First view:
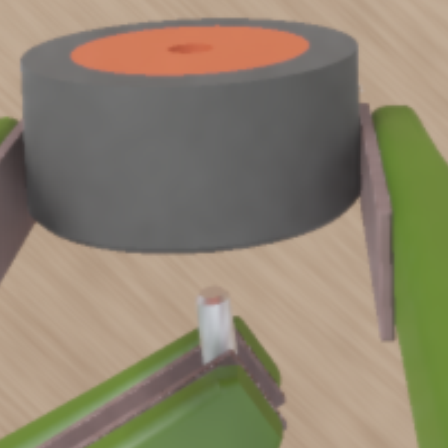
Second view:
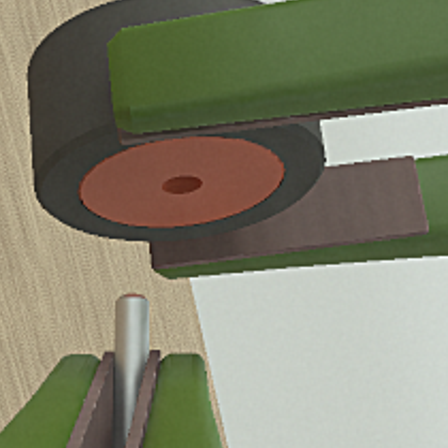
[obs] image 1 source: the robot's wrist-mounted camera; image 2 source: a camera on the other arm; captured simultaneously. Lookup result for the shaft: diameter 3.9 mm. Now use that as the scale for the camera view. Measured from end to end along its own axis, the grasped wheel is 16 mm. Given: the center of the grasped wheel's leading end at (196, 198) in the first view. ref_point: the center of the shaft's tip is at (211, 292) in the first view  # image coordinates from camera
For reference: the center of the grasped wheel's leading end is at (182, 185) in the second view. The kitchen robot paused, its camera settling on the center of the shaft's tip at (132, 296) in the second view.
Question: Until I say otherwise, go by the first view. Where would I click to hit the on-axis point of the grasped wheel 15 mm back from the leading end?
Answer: (190, 56)
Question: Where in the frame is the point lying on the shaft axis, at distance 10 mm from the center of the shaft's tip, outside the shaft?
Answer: (200, 207)
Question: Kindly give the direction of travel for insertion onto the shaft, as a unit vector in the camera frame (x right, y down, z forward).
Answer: [0.11, 0.98, 0.19]
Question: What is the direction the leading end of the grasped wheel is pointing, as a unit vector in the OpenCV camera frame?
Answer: [0.03, 1.00, 0.08]
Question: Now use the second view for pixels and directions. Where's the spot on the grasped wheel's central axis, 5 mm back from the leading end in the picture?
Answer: (177, 147)
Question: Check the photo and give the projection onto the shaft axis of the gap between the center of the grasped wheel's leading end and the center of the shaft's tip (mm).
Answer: 13.5 mm
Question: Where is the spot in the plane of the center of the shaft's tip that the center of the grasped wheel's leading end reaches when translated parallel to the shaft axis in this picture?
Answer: (181, 296)
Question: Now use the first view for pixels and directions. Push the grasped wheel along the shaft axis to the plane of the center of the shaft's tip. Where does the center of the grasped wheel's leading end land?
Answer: (211, 317)
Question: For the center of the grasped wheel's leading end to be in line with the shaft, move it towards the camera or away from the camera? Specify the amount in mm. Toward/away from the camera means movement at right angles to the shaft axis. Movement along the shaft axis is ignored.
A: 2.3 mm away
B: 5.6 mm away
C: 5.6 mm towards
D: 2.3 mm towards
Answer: B
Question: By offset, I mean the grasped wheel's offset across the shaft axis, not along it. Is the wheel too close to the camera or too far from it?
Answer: Too close
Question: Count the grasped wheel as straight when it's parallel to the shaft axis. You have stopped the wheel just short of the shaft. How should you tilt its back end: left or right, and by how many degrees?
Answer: Left, 5°
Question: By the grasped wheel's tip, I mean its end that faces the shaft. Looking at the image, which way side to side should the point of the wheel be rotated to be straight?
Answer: Right
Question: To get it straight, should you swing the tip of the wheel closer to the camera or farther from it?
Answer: farther
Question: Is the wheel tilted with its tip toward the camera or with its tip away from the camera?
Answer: It's tilted 6° with its tip toward the camera.
